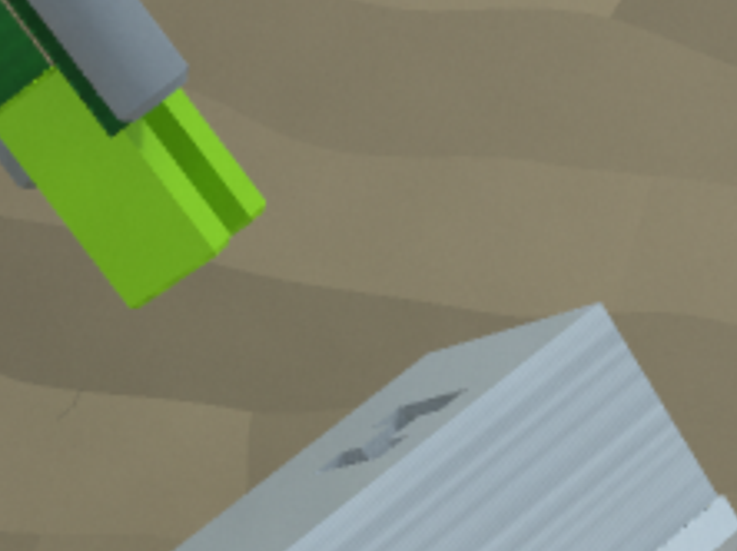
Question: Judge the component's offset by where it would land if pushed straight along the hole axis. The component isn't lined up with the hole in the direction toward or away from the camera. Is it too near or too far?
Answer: Too far

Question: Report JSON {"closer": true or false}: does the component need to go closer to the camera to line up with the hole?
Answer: {"closer": true}

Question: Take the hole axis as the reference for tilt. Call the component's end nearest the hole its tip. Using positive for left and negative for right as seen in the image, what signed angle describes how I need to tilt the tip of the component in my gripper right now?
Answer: 5°

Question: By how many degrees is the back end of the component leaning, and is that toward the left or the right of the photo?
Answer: 5°, toward the left.

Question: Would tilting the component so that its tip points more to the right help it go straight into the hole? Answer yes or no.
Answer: no

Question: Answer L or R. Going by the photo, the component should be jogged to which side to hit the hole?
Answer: R

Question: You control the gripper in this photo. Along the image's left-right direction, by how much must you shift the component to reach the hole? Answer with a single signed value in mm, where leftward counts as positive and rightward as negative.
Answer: -8.6 mm

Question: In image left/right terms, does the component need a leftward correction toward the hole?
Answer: No

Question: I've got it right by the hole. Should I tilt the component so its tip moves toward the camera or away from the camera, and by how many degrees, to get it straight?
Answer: Tip away from the camera, 2°

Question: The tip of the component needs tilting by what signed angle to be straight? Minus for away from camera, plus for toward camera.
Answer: -2°
